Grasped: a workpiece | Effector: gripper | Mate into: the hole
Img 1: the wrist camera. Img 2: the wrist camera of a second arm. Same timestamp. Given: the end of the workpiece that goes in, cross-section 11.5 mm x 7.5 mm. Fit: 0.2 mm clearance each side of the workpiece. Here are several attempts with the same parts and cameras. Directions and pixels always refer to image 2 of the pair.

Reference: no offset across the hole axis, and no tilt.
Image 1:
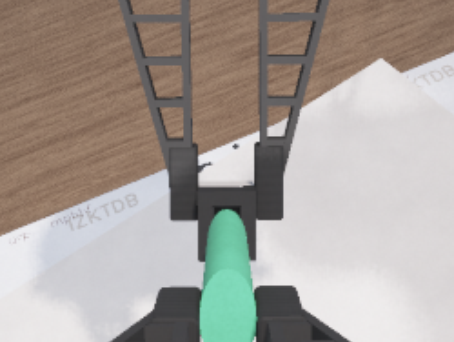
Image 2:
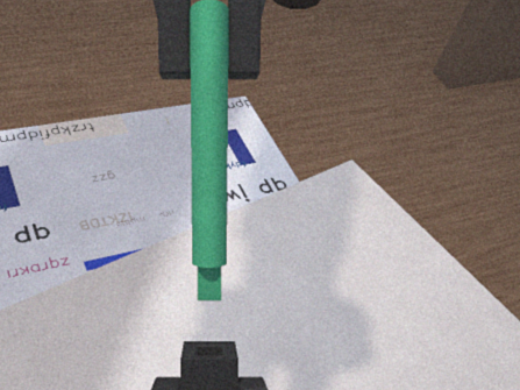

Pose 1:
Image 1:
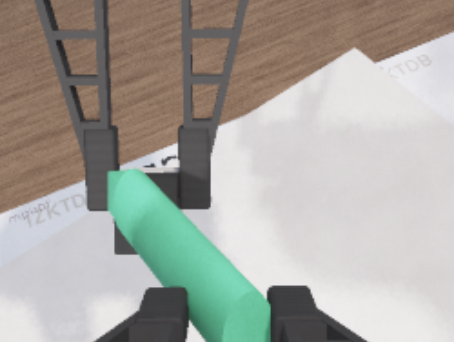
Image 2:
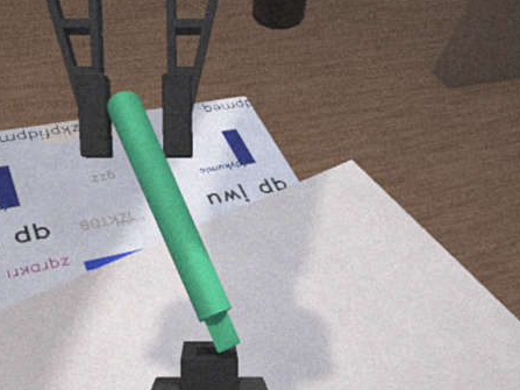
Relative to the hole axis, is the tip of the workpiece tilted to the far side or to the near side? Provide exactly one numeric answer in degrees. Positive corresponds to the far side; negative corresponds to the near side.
-14
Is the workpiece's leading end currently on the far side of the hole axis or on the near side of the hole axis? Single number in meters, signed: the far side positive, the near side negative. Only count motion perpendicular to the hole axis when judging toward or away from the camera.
-0.0080
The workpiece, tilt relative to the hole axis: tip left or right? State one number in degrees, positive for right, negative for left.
24
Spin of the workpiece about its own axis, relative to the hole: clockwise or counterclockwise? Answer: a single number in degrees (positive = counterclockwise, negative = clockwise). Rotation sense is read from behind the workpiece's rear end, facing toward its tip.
0
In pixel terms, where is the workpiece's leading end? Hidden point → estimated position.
(229, 347)
